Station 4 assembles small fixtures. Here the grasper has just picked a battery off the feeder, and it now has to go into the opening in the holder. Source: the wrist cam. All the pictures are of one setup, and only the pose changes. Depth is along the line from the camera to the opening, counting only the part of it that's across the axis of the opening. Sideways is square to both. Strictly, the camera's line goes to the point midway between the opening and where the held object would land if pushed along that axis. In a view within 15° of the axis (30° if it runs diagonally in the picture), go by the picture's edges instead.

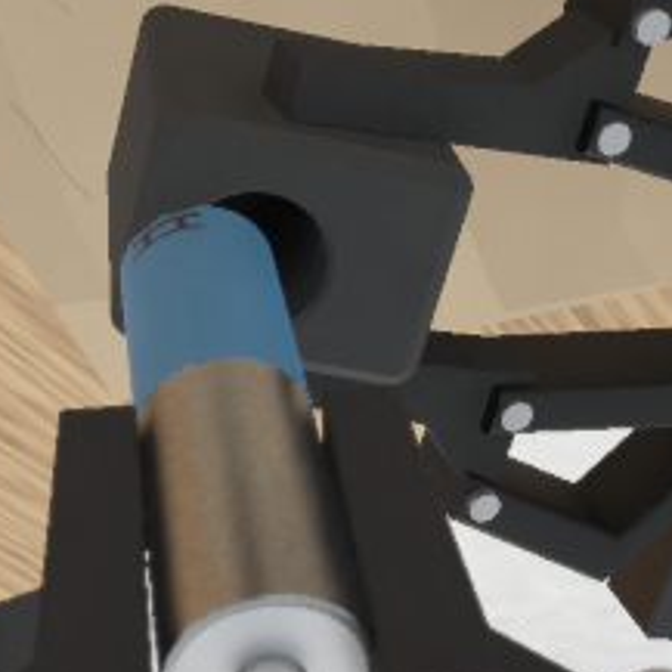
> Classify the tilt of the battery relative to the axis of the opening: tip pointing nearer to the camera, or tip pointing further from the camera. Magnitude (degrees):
7° nearer

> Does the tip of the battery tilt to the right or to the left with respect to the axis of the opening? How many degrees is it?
1° left

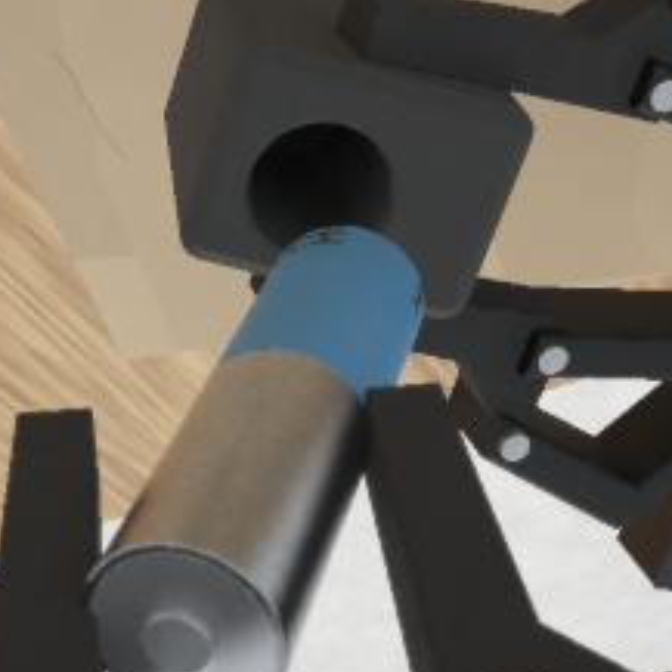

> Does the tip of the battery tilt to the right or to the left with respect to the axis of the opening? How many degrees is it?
20° right

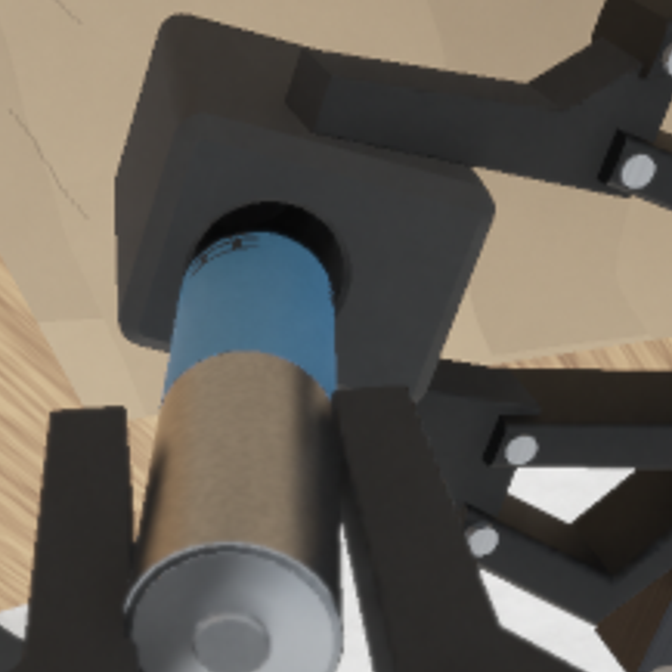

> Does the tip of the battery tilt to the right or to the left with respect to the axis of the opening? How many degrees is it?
7° right

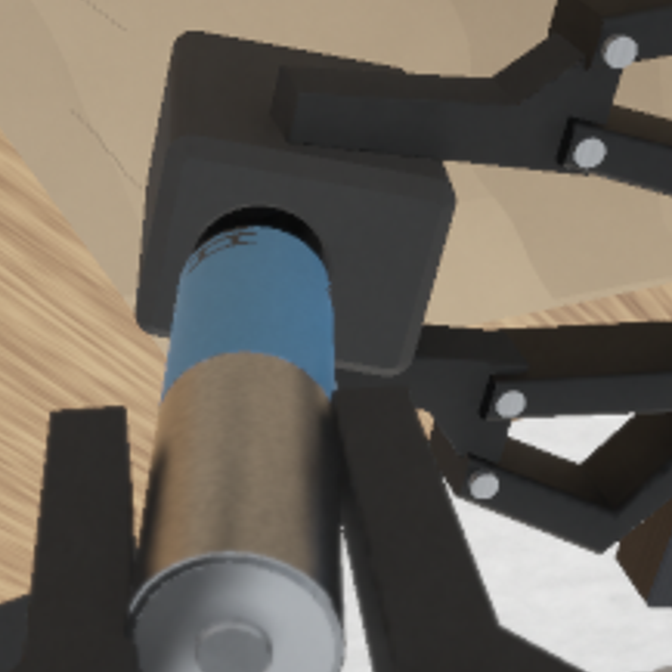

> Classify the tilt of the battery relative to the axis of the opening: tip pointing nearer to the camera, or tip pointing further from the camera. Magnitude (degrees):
0°

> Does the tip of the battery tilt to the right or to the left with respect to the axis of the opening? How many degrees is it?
3° right

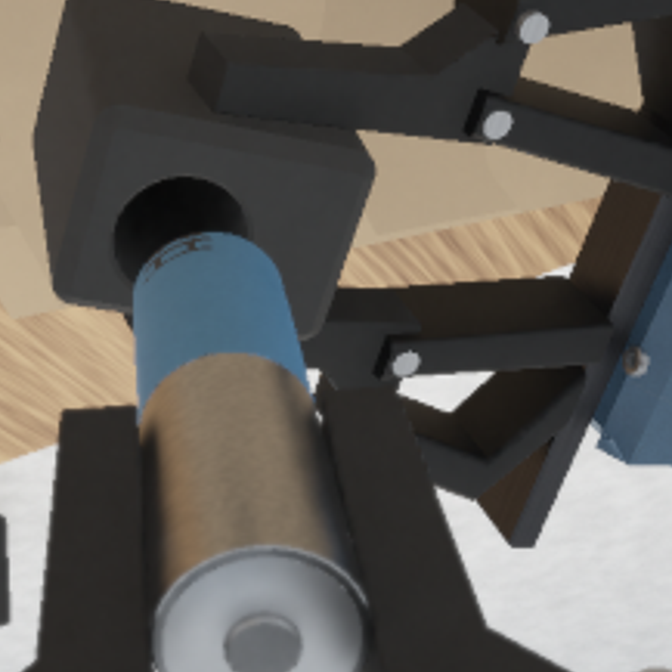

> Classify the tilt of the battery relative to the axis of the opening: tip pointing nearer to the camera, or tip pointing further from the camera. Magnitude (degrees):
6° further

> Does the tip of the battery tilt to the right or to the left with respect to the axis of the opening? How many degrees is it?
4° right

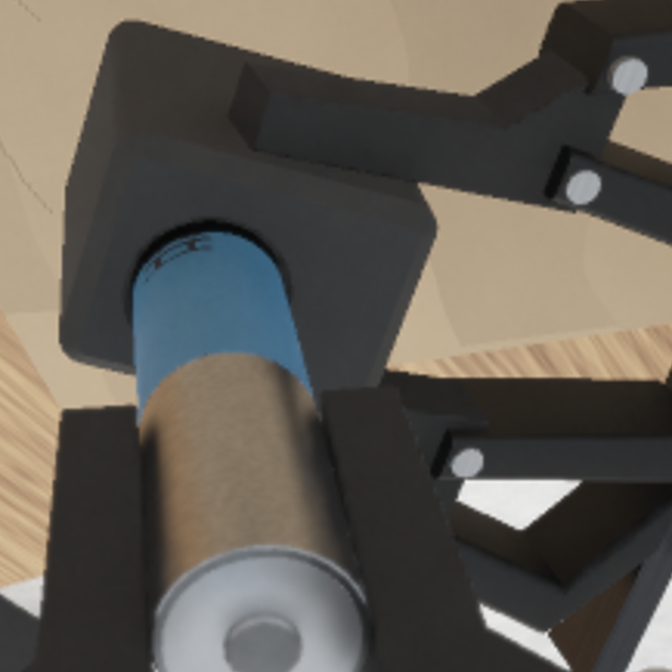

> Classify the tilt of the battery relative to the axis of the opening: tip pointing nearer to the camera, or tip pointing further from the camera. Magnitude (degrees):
0°

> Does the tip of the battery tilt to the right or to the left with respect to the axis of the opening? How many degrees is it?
0°

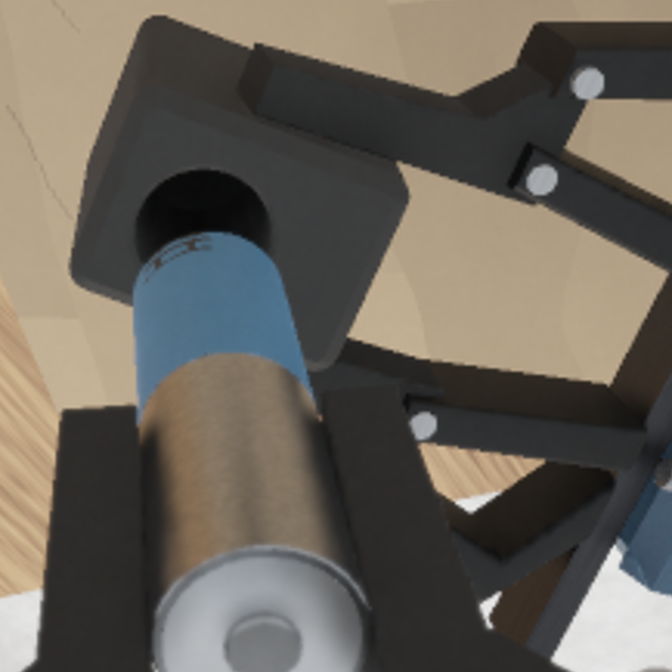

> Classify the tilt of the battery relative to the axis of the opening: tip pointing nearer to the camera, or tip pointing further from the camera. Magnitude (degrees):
4° nearer

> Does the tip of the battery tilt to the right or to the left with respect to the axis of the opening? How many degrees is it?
2° left

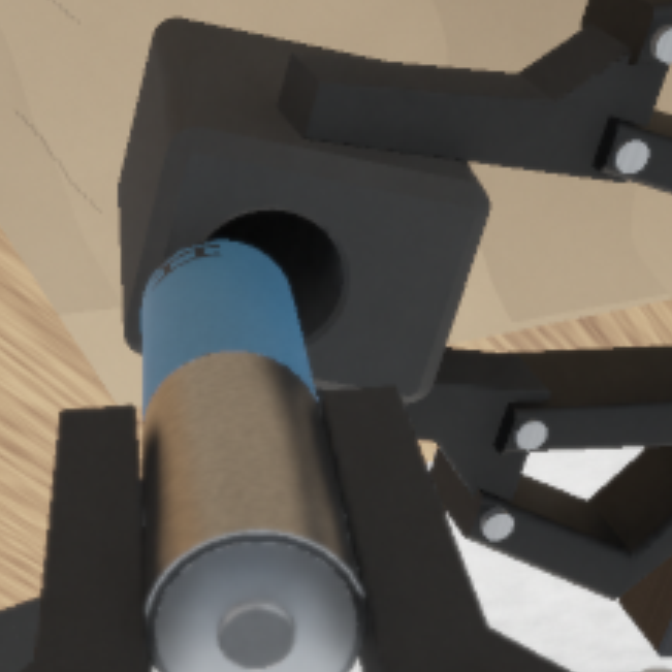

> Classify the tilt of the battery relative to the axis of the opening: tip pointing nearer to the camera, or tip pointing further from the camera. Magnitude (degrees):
2° further

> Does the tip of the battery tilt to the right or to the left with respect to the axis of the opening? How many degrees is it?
1° right
